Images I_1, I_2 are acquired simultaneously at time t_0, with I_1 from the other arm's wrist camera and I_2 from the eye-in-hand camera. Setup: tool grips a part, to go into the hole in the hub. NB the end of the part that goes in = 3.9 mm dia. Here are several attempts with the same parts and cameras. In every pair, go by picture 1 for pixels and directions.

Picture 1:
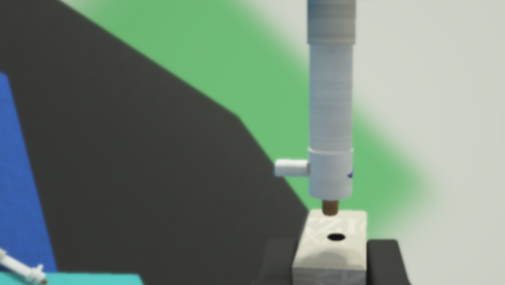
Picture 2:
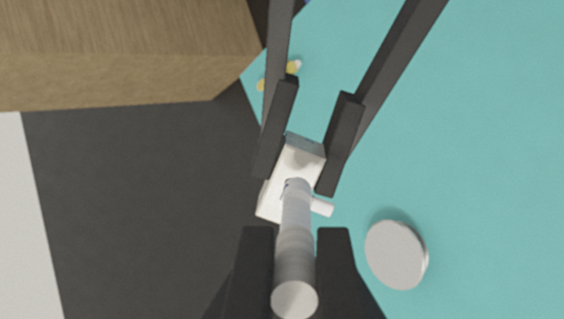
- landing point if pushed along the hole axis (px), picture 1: [330, 244]

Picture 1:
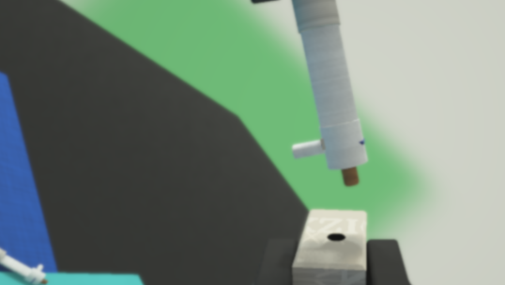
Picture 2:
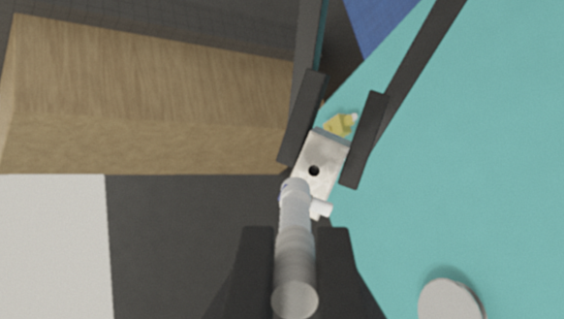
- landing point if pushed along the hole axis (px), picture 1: [351, 230]
